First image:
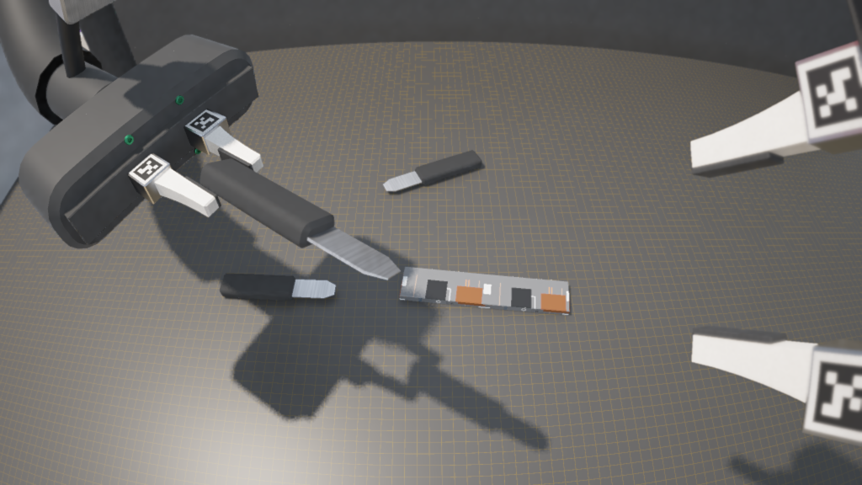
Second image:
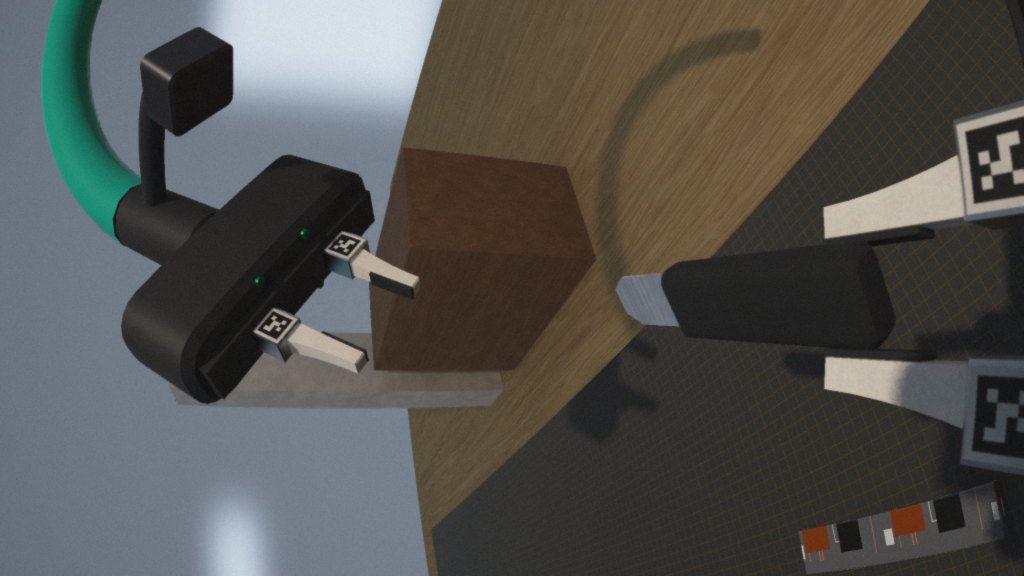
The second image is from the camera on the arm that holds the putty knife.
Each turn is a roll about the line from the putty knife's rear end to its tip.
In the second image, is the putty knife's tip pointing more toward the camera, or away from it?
away
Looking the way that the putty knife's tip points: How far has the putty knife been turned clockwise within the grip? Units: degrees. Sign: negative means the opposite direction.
-30.7
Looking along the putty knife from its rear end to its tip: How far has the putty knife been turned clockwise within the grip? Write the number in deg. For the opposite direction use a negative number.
-30.7
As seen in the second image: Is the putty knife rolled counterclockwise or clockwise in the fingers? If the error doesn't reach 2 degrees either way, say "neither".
counterclockwise
